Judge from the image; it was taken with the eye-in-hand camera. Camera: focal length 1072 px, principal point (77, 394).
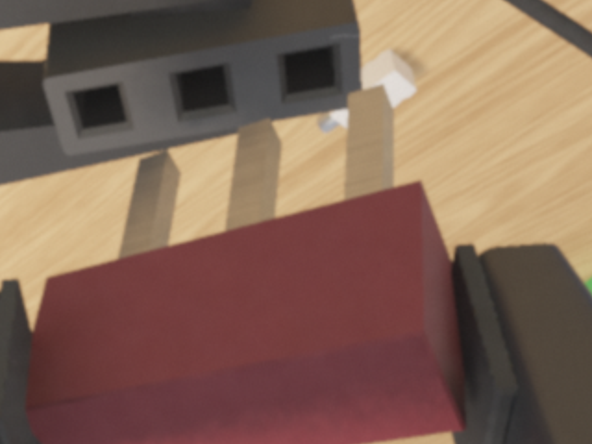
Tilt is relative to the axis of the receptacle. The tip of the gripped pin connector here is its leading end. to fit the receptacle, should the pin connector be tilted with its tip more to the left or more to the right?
left

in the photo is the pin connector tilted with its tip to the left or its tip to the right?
right

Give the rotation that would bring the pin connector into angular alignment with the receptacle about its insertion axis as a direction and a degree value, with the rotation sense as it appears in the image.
clockwise 16 deg

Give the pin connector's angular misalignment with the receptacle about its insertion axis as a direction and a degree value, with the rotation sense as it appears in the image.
anticlockwise 16 deg

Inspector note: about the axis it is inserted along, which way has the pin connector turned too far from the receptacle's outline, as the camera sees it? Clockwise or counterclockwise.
counterclockwise

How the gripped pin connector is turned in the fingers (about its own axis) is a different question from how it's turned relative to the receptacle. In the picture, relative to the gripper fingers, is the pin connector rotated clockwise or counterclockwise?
It's rotated counterclockwise.

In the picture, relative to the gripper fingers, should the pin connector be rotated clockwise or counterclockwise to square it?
It should be rotated clockwise.

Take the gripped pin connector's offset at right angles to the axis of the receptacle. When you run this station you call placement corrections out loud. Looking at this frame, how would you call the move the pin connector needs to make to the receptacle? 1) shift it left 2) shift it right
1

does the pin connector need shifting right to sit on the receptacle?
no

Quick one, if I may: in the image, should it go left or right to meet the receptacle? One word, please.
left
